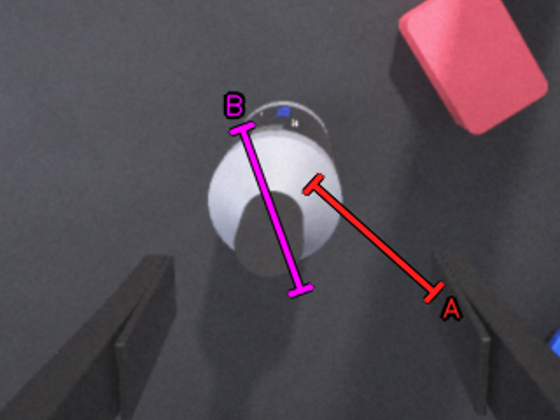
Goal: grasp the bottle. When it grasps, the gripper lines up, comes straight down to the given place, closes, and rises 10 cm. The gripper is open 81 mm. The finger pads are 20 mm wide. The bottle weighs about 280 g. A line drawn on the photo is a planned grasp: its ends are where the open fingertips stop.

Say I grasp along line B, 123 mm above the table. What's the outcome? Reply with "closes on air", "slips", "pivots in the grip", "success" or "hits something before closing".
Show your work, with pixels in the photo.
Open fingertips: (242, 128) and (300, 290)
Way in: clear.
The fingers overlap it by 24 mm from their tips.
Width at the pads: 28 mm
Once gripped, the pads press on it about 20° from head-on.
Weight: about 280 g
Center of mass: (279, 173), 1 mm horizontally from the middle of where it's gripped
The pads can hold that.
Answer: success
